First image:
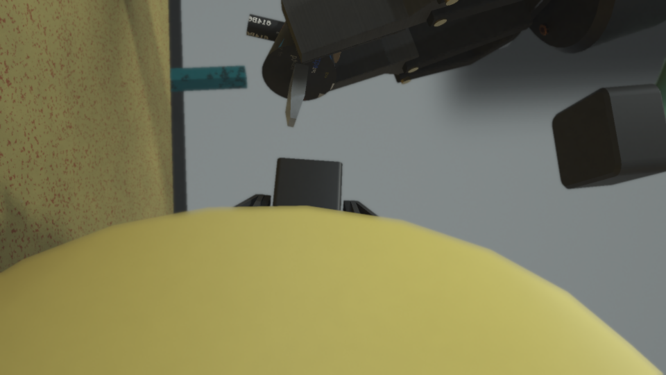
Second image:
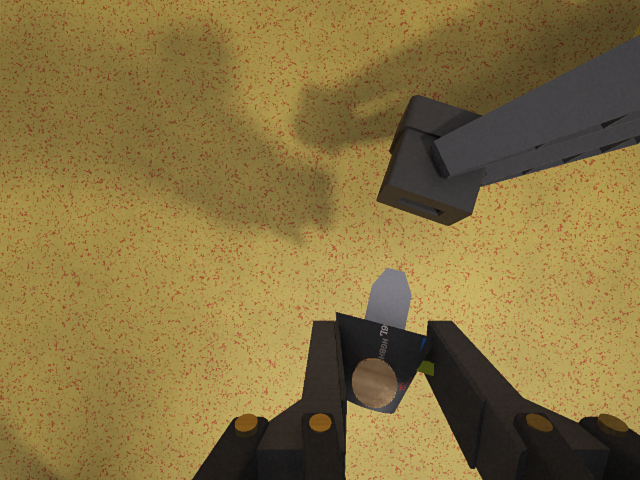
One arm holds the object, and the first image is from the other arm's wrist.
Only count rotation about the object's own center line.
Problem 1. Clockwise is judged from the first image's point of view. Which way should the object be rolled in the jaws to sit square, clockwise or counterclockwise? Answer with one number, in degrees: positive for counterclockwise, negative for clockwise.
8
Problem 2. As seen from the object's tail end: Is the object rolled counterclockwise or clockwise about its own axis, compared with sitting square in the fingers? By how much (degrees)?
8 degrees counterclockwise
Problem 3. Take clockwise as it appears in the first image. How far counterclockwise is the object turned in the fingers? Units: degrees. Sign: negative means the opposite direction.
-8
